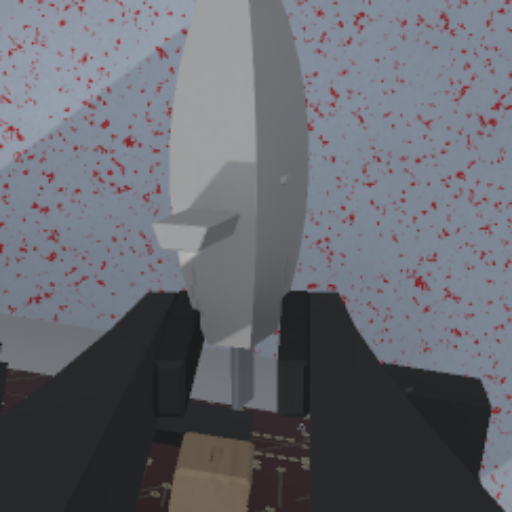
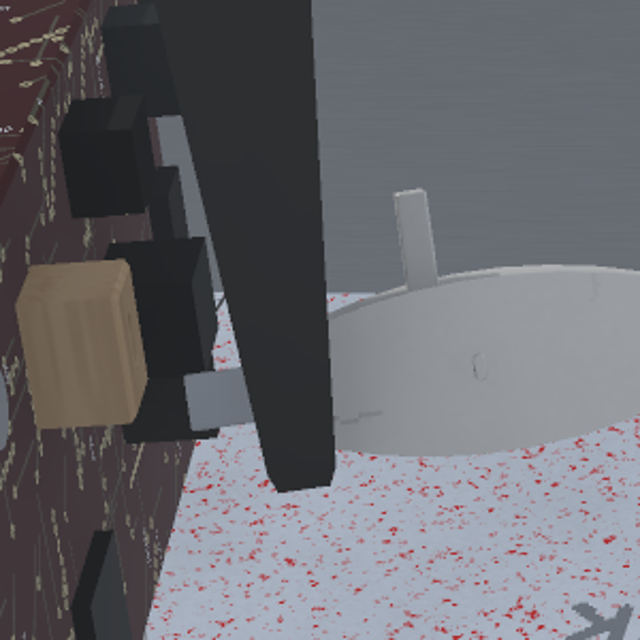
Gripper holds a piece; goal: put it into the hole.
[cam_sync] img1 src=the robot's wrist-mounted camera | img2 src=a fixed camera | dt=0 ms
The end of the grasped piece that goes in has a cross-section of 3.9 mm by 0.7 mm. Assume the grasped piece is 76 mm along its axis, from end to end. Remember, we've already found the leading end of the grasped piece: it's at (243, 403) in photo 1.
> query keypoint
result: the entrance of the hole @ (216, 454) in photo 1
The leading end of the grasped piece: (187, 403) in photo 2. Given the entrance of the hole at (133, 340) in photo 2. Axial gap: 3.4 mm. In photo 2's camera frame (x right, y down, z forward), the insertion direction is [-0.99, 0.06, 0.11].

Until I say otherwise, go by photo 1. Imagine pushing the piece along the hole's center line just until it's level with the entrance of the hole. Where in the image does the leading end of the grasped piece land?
(236, 439)
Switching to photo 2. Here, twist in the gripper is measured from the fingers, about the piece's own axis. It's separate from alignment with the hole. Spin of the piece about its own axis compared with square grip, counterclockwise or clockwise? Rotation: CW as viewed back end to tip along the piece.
Clockwise
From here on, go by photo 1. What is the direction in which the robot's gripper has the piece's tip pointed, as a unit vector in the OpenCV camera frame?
[0.00, 0.99, 0.14]
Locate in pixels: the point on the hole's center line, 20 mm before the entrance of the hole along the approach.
(255, 223)
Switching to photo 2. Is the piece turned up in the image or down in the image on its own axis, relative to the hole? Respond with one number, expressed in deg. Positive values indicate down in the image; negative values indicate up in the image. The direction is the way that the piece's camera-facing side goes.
-21
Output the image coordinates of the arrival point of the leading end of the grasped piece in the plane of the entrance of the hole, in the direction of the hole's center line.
(139, 406)
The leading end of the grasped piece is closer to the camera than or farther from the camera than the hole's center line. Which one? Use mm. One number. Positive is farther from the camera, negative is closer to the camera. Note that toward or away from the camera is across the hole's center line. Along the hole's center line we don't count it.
1
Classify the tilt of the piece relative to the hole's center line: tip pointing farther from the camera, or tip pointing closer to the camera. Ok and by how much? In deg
Closer, 9 deg
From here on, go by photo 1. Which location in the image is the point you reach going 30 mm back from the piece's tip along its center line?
(240, 56)
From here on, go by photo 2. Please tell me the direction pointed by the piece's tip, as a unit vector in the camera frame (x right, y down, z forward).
[-0.99, 0.14, -0.04]
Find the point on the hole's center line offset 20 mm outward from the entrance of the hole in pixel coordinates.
(425, 321)
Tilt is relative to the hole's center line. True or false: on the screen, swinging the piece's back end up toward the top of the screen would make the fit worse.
True
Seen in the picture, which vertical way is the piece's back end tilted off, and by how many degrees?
Up, 4°
